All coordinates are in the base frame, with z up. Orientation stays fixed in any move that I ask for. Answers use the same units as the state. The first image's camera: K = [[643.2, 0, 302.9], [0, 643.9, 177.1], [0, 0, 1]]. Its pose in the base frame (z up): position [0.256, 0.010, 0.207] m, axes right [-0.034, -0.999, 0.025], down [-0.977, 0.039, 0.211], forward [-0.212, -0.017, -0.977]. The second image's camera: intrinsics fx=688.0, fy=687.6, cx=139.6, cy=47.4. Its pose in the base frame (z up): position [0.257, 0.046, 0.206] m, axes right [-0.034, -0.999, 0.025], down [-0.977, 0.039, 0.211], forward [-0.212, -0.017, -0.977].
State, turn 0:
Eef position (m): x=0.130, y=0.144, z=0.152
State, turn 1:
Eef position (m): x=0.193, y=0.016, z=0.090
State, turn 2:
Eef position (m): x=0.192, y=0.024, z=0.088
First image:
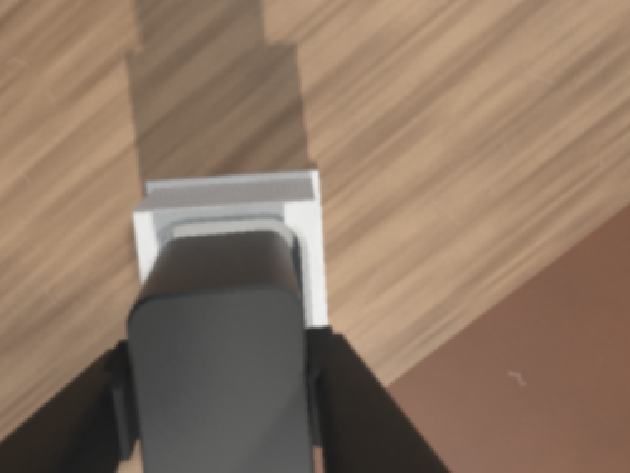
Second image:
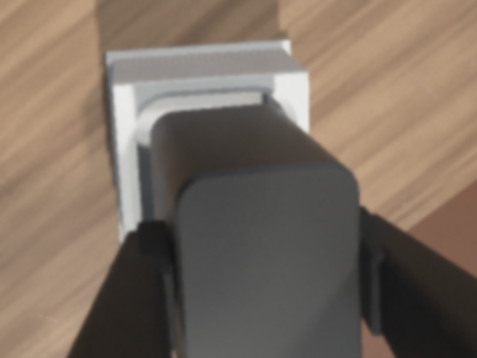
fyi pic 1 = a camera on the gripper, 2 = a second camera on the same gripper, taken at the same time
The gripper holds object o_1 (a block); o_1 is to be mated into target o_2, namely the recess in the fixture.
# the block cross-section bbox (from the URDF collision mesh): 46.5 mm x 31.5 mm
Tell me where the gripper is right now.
x=0.192, y=0.024, z=0.088
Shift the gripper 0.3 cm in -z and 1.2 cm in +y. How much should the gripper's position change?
x=0.000, y=0.012, z=-0.003
